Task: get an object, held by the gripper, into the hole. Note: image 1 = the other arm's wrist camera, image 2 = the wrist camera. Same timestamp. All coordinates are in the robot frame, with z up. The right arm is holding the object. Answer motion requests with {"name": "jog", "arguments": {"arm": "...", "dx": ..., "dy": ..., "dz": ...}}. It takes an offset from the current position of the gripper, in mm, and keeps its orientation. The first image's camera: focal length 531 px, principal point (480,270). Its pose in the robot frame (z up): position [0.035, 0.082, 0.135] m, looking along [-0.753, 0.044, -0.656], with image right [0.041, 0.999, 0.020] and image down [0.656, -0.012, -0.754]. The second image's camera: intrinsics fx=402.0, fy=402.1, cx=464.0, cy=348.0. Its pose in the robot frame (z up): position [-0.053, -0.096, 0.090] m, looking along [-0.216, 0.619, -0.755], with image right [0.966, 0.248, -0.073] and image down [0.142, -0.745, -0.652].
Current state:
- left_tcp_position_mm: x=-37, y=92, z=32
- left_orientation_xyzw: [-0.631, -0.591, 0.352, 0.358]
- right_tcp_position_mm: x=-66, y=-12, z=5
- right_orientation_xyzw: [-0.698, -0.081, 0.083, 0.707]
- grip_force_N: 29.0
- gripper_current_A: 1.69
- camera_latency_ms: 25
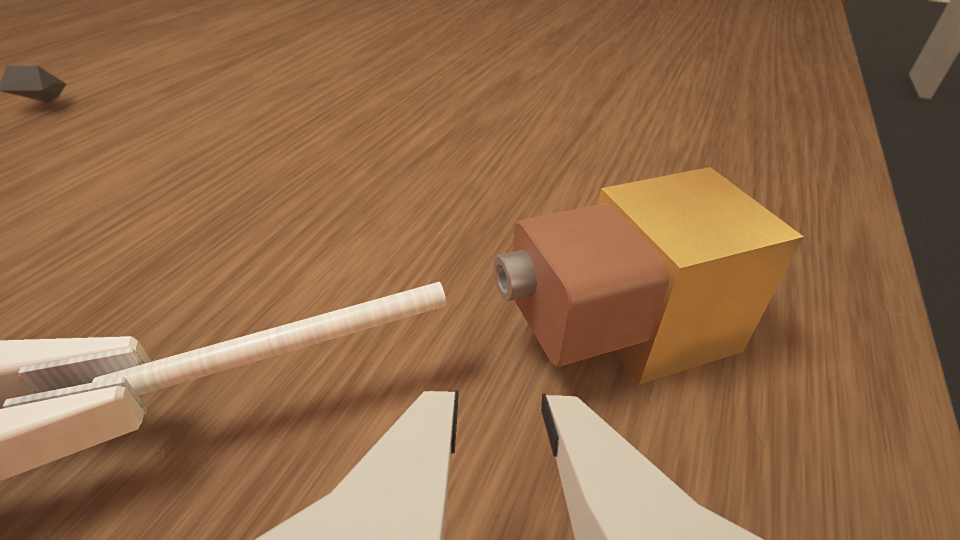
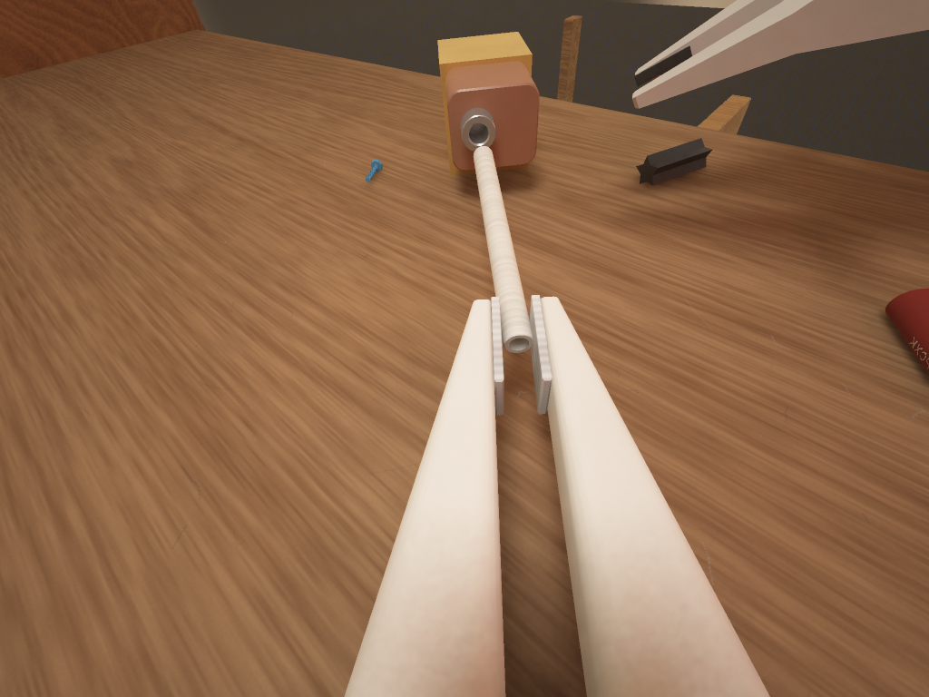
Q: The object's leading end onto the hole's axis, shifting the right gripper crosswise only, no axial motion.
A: {"name": "jog", "arguments": {"arm": "right", "dx": 0, "dy": 0, "dz": 1}}
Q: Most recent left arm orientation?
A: [-0.631, -0.591, 0.352, 0.358]
